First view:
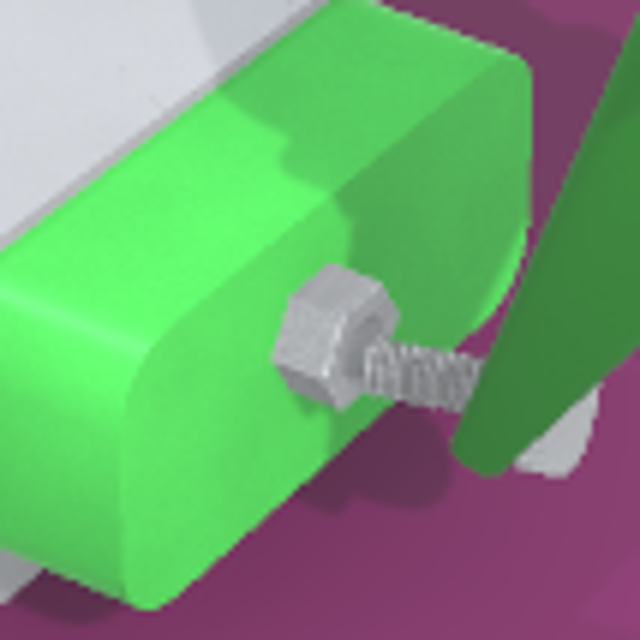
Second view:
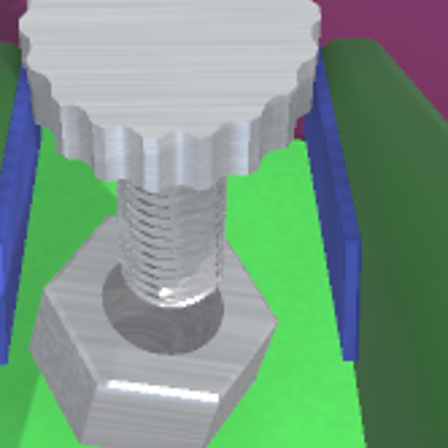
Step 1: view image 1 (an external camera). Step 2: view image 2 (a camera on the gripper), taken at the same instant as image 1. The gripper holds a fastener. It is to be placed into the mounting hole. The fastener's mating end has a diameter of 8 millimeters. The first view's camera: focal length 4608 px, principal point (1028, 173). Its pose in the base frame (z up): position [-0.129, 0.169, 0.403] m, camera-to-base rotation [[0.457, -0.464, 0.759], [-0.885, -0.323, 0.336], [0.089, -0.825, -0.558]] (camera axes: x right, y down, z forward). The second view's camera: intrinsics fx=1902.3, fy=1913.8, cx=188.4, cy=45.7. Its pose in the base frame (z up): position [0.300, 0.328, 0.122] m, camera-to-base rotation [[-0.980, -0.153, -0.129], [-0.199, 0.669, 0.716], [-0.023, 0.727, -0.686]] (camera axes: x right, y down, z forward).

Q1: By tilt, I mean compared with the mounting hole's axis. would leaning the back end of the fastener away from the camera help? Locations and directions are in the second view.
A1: yes
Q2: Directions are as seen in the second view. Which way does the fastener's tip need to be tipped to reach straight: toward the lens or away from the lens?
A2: Toward the lens, by 6°.
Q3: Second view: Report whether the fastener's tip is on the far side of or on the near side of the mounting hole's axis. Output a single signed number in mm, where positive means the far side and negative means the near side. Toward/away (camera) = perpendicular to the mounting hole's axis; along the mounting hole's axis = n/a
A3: 2.1
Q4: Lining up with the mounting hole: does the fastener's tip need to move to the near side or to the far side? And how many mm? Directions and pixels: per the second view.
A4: near side, 2.1 mm
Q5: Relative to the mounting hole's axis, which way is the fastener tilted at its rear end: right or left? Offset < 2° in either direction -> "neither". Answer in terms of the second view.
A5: left
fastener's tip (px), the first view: (373, 365)
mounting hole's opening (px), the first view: (363, 347)
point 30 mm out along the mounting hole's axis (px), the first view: (556, 425)
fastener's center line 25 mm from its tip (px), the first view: (551, 400)
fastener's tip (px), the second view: (172, 265)
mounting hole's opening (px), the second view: (163, 302)
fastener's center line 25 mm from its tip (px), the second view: (170, 52)
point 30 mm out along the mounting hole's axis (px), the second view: (252, 30)
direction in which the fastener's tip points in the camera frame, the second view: [0.00, 0.64, 0.77]
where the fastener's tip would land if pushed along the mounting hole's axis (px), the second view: (167, 279)
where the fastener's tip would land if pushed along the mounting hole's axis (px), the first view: (361, 361)
